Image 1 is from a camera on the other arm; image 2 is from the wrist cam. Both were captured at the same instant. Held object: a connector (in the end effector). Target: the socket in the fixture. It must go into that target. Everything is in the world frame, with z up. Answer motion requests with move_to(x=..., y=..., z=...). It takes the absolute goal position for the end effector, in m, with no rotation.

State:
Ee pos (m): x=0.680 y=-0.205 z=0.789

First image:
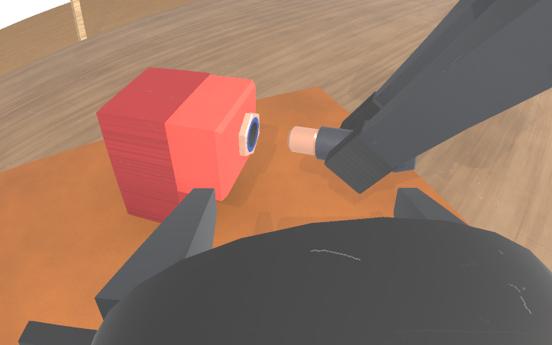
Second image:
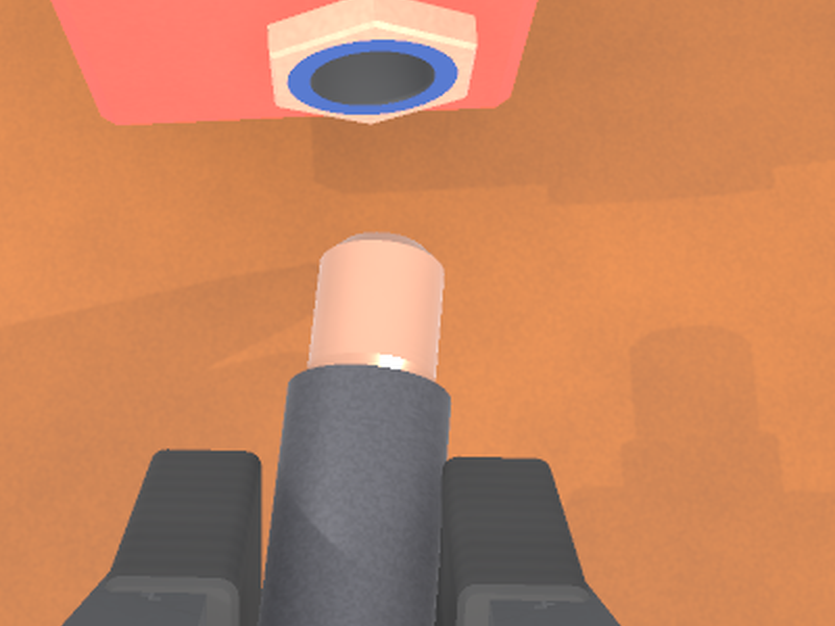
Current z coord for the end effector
0.789
